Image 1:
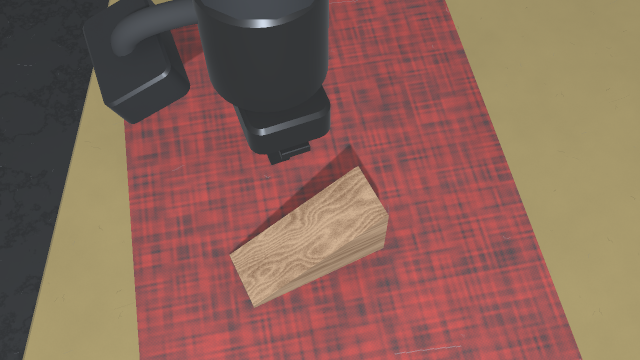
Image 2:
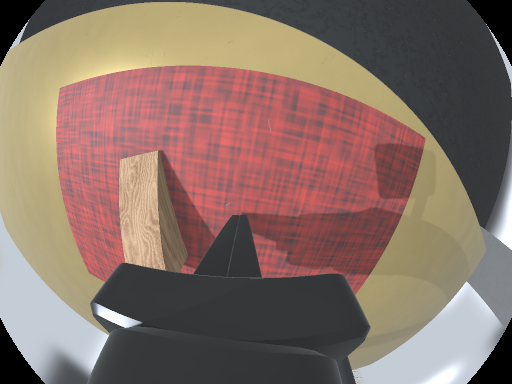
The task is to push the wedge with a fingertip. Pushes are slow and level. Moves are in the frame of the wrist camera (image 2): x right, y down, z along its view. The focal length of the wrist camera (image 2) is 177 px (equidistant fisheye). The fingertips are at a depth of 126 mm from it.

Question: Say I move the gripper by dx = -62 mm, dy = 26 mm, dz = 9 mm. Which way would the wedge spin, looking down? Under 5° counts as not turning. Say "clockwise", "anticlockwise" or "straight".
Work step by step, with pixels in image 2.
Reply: The push goes from (239, 222) to (170, 248).
In image 2, it goes mostly left.
The center of mass is at (149, 233). Projected to the push's height, it's at (155, 227).
The push's line passes below the center of mass.
Pushing left, below the center of mass, turns it clockwise.
Answer: clockwise

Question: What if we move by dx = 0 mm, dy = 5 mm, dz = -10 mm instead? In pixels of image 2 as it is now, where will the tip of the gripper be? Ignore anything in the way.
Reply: (238, 232)

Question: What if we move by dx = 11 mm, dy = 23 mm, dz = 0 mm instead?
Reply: (254, 253)
